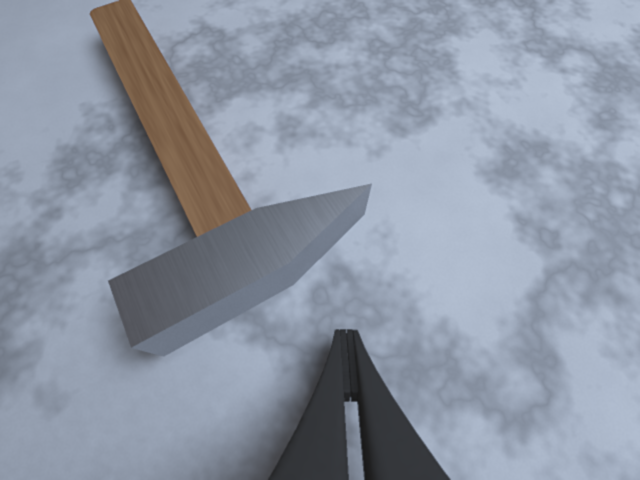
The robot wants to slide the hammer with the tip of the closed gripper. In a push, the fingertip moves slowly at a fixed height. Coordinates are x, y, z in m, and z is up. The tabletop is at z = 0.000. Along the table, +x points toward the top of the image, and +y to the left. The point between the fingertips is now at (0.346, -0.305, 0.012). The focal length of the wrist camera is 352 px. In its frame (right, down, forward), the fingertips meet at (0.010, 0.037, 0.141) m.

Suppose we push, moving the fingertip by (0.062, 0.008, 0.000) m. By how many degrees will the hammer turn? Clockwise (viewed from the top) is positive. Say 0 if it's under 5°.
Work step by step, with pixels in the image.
The push goes from (345, 333) to (326, 199).
In the image, it goes mostly up.
The center of mass is at (229, 249).
The push's line passes right of the center of mass.
Pushing up, right of the center of mass, turns it counterclockwise.
Answer: -16
